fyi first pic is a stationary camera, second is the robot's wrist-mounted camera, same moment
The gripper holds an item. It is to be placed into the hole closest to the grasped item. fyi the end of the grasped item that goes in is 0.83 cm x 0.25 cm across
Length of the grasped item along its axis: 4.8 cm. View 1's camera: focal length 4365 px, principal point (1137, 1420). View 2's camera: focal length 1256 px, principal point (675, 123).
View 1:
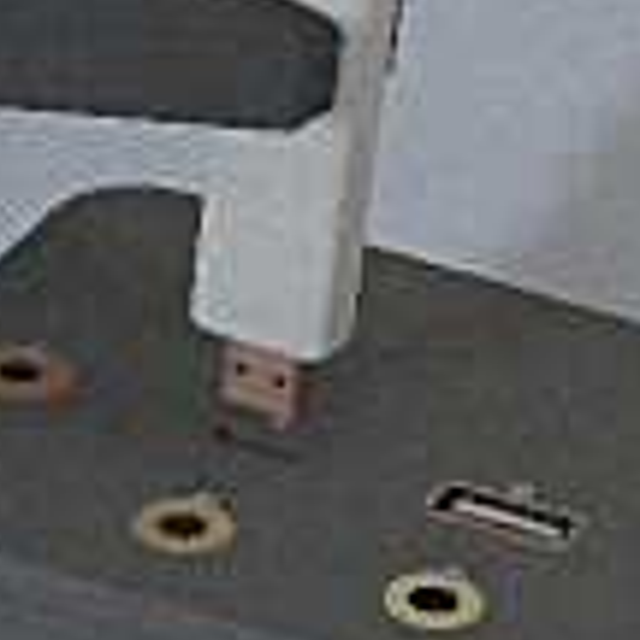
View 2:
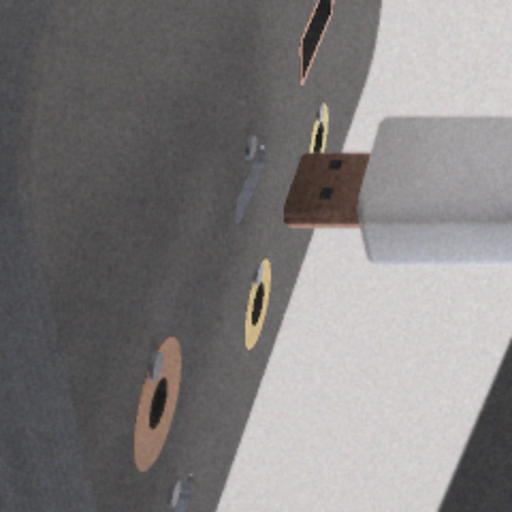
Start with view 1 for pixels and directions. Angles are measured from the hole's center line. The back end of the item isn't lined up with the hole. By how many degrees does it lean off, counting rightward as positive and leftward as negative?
+5°
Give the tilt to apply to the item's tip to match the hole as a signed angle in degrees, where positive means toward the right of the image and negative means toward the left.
+5°
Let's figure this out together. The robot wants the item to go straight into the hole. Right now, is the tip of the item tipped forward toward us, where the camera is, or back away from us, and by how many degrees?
Forward toward us, 9 degrees.
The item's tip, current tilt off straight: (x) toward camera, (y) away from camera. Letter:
x
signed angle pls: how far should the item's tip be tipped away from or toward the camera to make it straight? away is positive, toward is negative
+9°
